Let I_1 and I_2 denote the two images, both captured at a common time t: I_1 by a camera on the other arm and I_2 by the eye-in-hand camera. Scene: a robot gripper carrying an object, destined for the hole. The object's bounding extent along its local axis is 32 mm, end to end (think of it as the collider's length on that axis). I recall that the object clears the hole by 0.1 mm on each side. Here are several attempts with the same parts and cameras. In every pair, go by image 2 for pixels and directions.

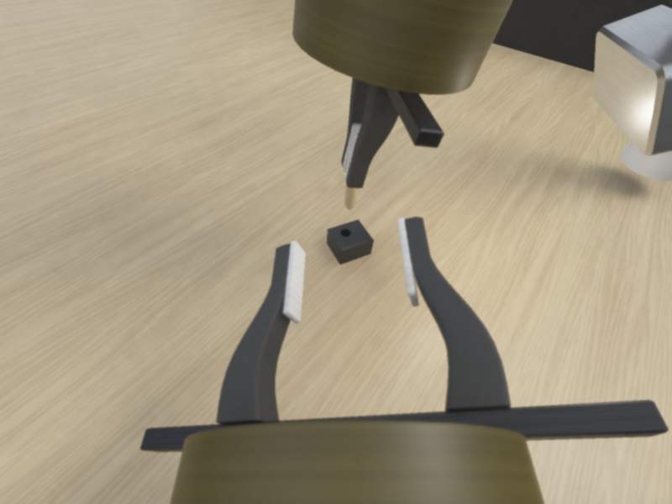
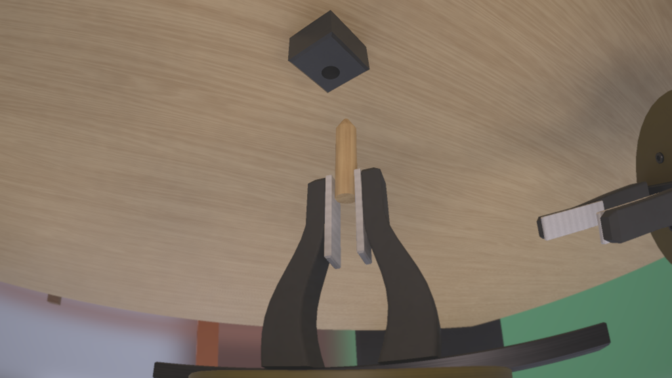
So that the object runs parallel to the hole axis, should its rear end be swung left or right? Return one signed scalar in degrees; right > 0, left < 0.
3
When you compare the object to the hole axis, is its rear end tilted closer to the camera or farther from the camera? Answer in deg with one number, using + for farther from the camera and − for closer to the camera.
1
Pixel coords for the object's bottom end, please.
[346, 120]
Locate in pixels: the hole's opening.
[330, 72]
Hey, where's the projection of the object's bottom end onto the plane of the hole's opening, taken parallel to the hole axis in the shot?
[342, 70]
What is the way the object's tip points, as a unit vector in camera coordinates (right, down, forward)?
[0.01, -0.88, 0.47]

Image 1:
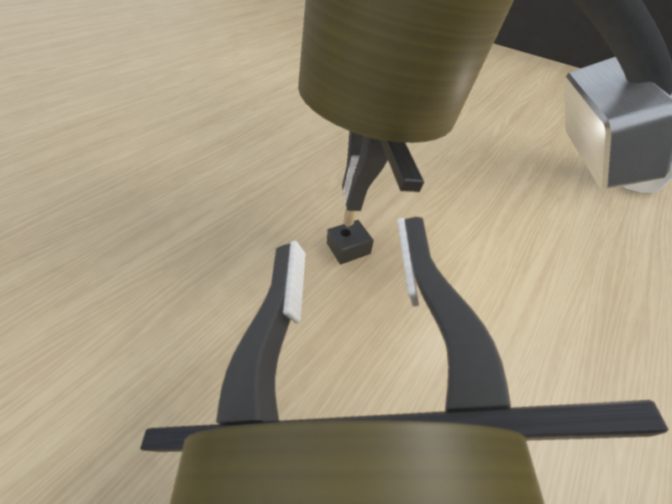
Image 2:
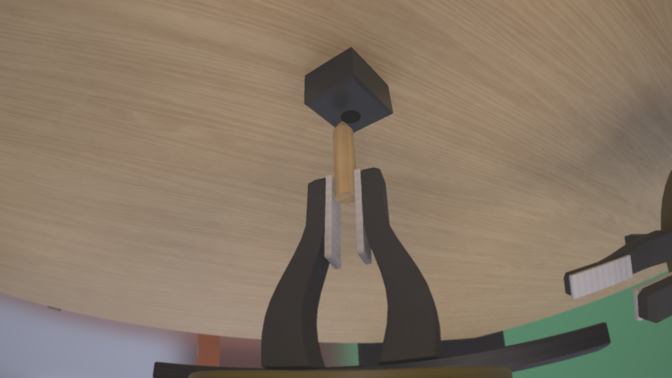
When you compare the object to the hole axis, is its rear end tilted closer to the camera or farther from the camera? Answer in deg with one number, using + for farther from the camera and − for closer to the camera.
-2
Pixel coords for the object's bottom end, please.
[342, 123]
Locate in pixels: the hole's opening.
[350, 116]
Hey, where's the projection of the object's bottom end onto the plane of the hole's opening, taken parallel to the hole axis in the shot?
[341, 115]
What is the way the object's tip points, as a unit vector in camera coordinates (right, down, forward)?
[-0.04, -0.85, 0.53]

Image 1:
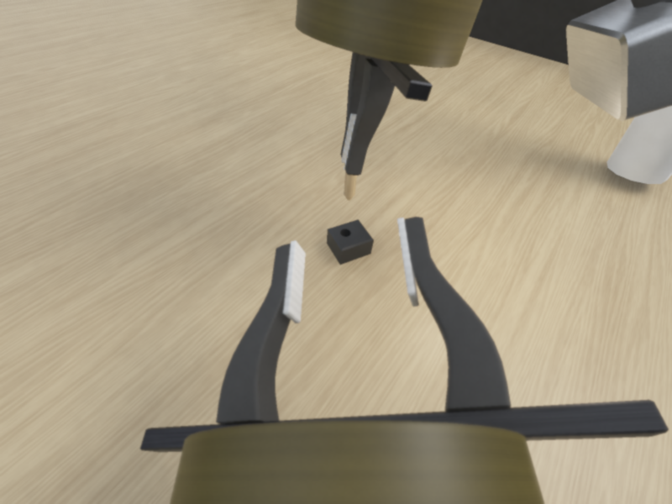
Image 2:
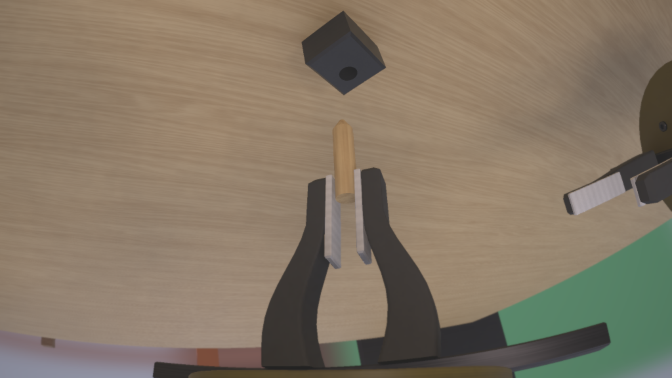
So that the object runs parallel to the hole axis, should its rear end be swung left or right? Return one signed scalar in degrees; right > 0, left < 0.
7
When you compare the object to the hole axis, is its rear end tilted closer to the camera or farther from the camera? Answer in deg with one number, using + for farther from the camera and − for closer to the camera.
1
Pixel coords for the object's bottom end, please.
[342, 121]
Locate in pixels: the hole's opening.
[348, 73]
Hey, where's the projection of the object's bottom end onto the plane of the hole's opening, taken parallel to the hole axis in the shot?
[331, 77]
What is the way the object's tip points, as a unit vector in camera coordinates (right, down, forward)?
[-0.04, -0.87, 0.49]

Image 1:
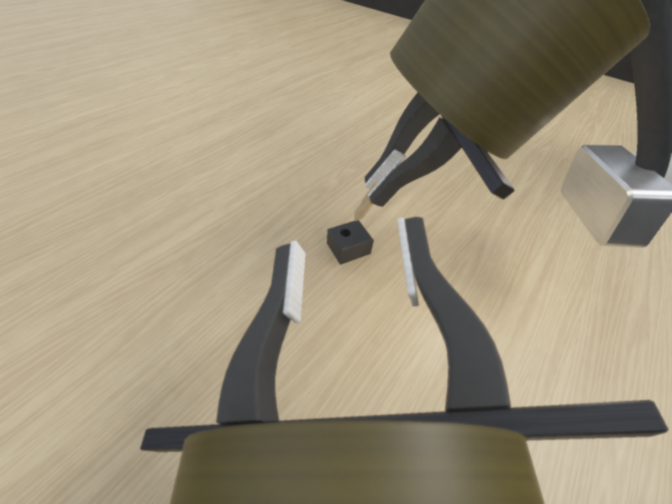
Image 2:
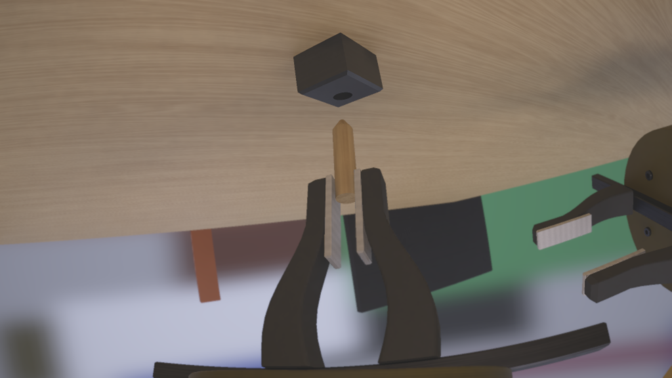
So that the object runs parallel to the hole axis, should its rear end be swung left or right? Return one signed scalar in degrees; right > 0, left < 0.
4
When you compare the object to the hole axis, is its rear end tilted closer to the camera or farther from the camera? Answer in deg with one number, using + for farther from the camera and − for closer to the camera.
-22
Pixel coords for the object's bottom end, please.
[342, 121]
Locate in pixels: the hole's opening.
[342, 96]
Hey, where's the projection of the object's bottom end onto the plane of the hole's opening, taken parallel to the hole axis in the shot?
[337, 91]
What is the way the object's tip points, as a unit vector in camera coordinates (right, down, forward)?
[-0.04, -0.87, 0.49]

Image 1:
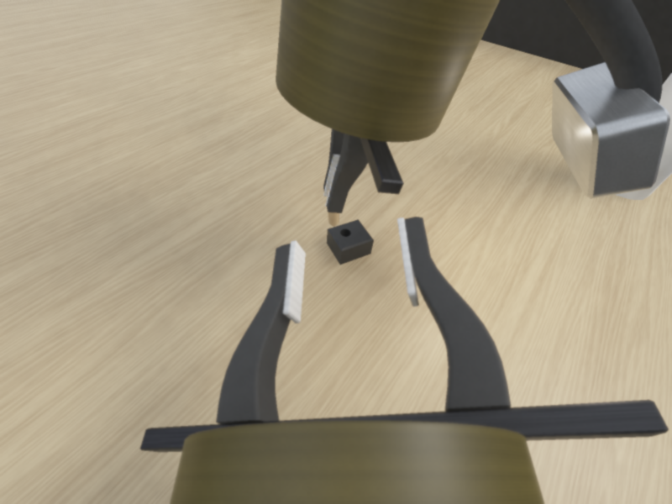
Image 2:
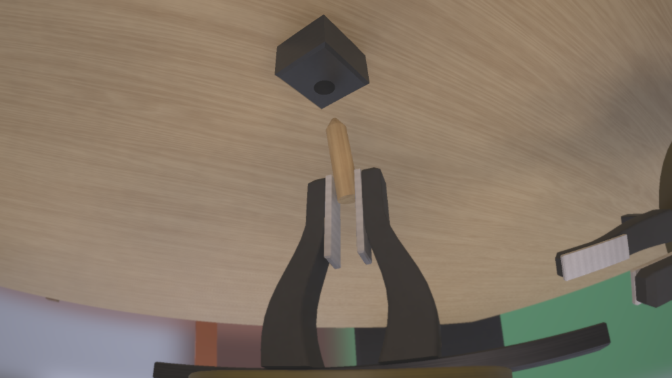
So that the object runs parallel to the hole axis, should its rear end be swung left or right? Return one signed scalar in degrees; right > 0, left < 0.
-6
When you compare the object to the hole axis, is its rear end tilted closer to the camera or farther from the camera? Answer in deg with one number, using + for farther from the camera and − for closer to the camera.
2
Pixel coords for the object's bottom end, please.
[334, 119]
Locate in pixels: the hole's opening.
[324, 87]
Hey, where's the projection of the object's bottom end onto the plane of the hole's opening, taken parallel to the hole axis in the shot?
[333, 102]
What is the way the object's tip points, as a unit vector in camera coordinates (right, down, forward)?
[-0.15, -0.89, 0.43]
